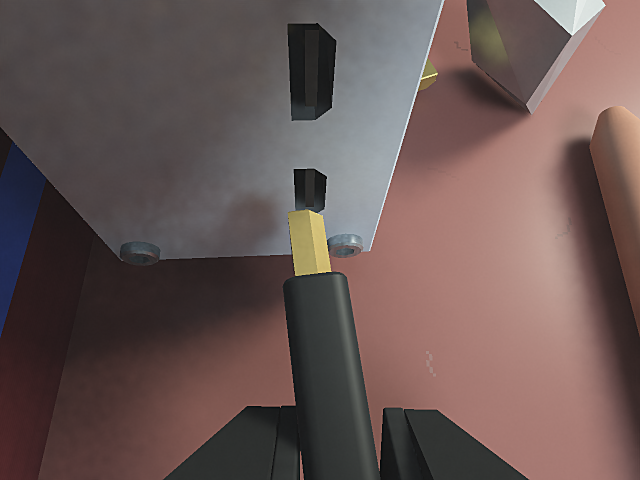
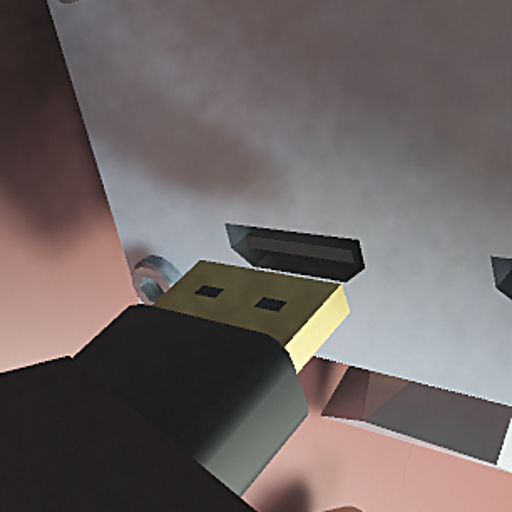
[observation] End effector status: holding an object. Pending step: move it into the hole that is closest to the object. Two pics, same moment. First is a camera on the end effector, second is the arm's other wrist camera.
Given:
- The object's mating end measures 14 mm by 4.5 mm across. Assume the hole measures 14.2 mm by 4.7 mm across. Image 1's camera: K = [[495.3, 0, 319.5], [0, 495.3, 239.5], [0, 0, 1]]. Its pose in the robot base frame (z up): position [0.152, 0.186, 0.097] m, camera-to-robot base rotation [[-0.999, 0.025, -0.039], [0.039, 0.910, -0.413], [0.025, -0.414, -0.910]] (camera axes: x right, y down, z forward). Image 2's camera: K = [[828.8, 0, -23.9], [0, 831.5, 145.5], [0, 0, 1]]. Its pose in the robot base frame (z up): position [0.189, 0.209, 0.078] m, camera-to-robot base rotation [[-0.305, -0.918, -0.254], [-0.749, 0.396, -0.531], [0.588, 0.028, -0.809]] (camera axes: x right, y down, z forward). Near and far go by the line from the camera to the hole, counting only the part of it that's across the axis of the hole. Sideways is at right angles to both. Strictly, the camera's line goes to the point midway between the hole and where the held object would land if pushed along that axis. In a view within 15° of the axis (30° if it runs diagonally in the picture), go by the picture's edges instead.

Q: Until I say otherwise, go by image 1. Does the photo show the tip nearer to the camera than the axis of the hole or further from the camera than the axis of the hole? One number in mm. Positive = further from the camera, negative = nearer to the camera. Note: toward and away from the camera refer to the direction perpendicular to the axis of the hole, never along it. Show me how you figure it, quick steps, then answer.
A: Image 1: tip at (305, 231), hole at (310, 194)
Image 2: tip at (274, 290), hole at (292, 252)
Let g be the gap along the axis, d the offset away from image 1's camera, and s the offset to the right in image 1
s ≈ -0.9 mm
In image 1 it looks 5.2 mm out along the axis: 0.87 g + 0.5 d = 5.2
In image 2 it looks 1.4 mm across the axis (down is positive): -0.63 d + 0.78 s = 1.4
Solving: g = 7.9 mm, d = -3.3 mm
Answer: -3.3
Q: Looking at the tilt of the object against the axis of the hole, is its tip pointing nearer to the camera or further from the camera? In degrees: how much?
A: 1° nearer
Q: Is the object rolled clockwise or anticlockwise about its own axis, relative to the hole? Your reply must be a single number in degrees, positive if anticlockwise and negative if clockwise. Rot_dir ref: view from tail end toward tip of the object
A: +1
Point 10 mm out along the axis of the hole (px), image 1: (313, 255)
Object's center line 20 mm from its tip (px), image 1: (325, 378)
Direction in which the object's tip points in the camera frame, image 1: [-0.13, -0.91, 0.40]
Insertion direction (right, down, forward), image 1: [-0.05, -0.91, 0.41]
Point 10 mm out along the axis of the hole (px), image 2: (230, 306)
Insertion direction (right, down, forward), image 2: [0.75, -0.41, 0.53]
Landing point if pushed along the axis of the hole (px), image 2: (321, 247)
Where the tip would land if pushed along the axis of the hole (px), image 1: (303, 183)
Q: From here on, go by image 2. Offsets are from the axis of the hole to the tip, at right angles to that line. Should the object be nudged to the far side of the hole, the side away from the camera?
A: Yes
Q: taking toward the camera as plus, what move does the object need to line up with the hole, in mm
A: -3.1 mm
